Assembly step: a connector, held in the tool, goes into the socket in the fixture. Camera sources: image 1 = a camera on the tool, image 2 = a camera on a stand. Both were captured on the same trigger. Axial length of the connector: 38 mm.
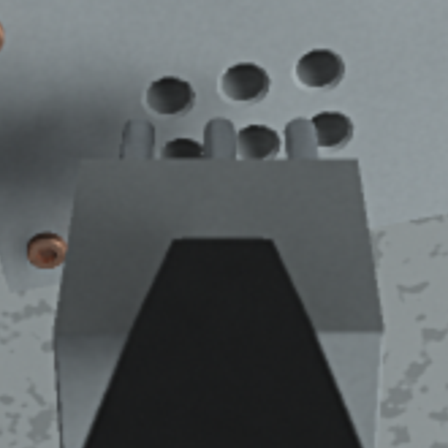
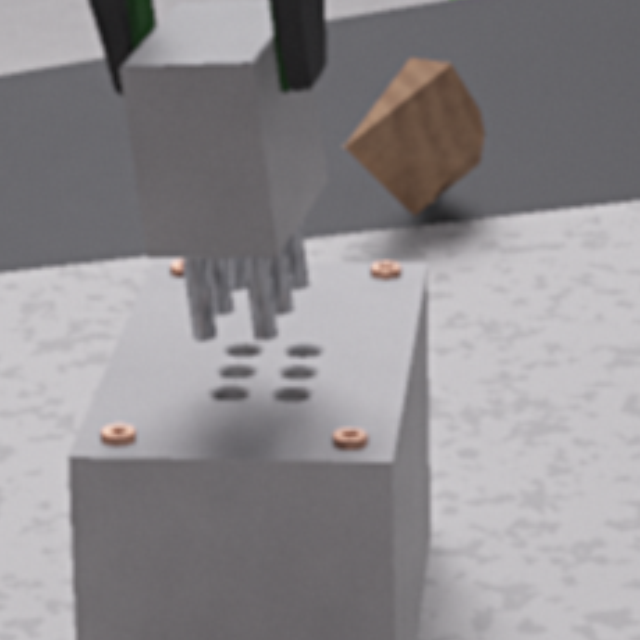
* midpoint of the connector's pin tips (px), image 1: [219, 165]
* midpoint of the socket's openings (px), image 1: [249, 115]
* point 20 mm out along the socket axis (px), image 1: [269, 234]
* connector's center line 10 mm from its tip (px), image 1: [219, 221]
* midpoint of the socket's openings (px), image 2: [267, 371]
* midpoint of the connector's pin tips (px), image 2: [252, 311]
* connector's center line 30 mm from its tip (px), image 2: [221, 90]
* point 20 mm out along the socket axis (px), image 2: [263, 224]
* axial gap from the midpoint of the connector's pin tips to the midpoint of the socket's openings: 9.6 mm
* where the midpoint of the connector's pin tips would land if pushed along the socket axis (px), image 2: [254, 381]
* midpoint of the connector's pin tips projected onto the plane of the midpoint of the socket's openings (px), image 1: [212, 111]

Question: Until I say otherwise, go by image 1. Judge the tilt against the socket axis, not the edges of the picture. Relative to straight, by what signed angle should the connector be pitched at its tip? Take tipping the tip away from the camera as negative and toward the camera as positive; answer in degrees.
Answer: +5°

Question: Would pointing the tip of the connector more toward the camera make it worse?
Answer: No

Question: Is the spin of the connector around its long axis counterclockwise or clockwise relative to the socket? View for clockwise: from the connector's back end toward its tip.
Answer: clockwise

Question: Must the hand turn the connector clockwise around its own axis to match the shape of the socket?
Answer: no

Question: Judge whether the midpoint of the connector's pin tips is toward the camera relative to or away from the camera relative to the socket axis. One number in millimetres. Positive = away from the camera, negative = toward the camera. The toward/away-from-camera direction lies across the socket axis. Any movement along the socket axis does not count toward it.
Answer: -1.2

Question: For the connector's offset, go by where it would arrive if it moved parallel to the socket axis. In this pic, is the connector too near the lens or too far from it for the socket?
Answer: Too near

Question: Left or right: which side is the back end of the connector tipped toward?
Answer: Left

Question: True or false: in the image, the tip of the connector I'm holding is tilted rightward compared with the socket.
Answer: True

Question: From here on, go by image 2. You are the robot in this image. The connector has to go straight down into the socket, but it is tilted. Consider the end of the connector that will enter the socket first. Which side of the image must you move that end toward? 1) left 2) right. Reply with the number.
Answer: 1

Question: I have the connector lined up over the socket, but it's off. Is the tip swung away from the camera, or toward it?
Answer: Away from the camera.

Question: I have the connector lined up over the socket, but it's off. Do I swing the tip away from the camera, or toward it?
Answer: Toward the camera.
